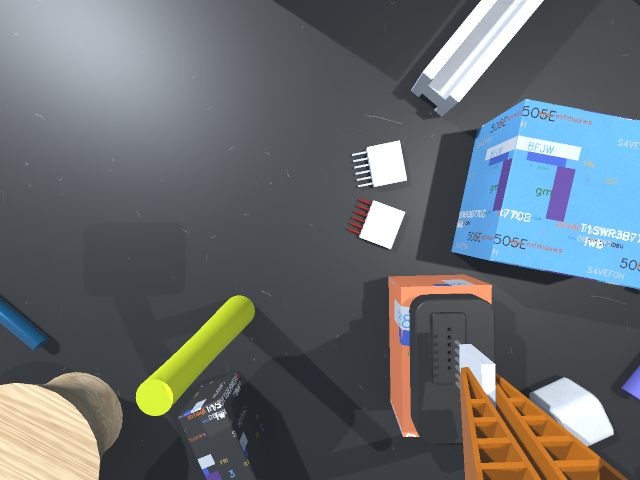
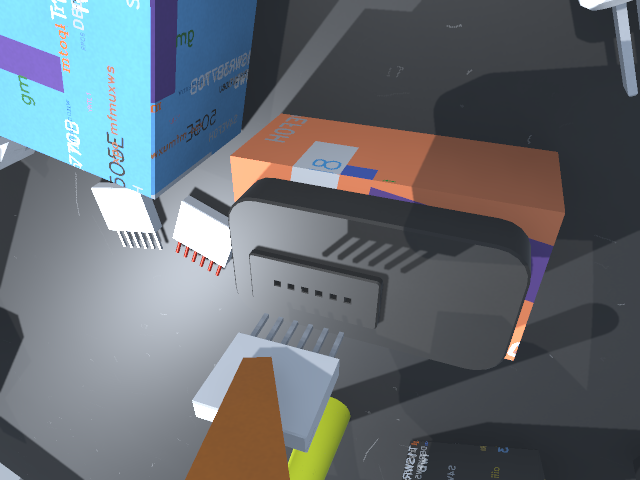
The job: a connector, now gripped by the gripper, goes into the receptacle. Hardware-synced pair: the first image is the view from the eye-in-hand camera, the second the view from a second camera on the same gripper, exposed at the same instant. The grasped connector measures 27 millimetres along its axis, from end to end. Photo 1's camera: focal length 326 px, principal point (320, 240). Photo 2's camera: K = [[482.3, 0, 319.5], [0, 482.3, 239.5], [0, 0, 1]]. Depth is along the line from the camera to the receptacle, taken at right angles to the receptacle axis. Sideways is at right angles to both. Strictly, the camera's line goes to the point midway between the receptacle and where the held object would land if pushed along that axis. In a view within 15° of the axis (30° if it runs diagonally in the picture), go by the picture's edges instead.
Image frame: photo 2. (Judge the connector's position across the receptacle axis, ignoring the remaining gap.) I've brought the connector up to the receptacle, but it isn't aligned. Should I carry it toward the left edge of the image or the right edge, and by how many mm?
The left edge, 1.9 mm
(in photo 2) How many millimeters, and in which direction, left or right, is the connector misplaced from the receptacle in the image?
1.9 mm, right
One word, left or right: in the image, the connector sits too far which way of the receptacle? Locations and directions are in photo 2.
right
